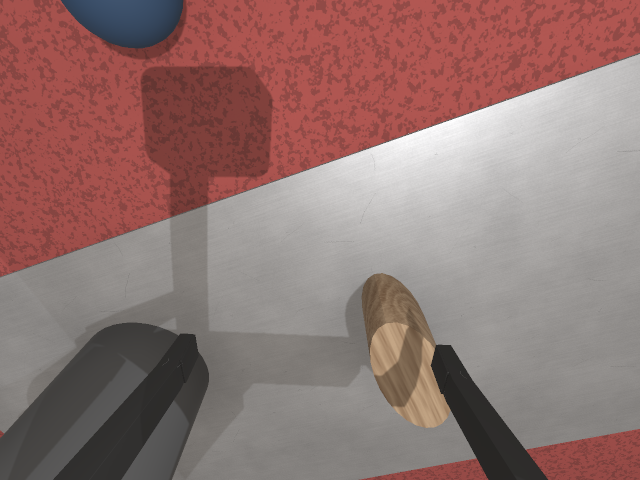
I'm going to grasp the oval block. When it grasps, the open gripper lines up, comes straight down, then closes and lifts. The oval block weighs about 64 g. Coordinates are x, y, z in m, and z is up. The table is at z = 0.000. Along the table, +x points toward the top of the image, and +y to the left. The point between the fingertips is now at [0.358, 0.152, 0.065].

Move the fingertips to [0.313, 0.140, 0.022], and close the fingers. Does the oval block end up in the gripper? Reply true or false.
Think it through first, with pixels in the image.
Open fingertips: [256, 350] and [422, 357]
Their height above the table: 0.022 m
Way in: a finger hits the oval block at [432, 397].
Answer: false

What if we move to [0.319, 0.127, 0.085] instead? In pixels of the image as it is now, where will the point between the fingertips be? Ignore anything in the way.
[375, 455]

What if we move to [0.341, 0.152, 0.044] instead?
[316, 344]
